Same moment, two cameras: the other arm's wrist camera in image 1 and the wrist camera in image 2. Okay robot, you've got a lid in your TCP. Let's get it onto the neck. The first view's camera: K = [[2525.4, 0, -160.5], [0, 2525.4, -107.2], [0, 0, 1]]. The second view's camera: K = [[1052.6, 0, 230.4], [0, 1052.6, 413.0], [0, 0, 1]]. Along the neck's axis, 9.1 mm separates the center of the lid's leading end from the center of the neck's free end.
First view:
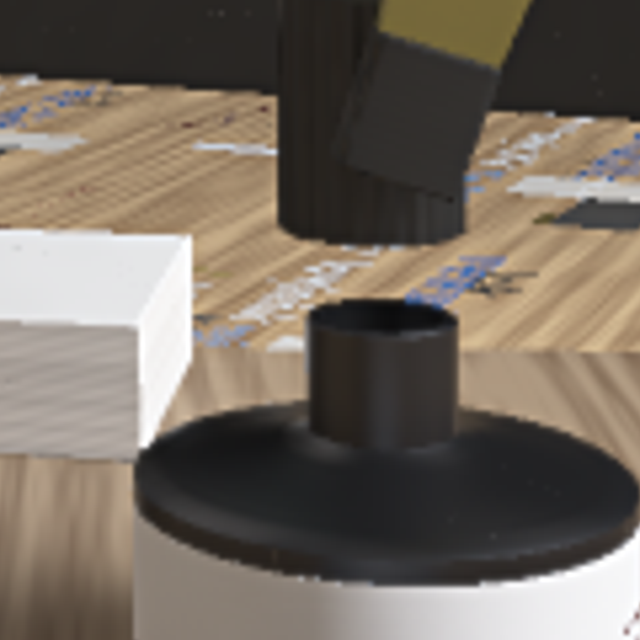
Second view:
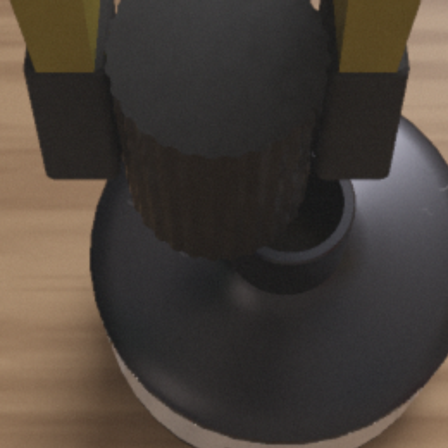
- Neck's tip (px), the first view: [381, 315]
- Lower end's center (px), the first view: [371, 227]
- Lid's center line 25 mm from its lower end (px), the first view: [371, 37]
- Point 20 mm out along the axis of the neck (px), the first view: [381, 160]
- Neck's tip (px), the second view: [290, 201]
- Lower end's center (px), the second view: [217, 176]
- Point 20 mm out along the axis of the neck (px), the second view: [299, 138]
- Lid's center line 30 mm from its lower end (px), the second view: [217, 60]
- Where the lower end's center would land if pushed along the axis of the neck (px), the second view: [218, 202]
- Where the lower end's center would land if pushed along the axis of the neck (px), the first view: [372, 295]

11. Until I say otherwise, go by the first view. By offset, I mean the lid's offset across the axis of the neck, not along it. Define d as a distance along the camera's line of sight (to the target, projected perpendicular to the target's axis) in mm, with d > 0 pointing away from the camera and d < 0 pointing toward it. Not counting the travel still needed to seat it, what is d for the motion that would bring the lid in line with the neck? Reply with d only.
-10

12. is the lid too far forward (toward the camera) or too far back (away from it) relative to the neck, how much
too far back, 10 mm
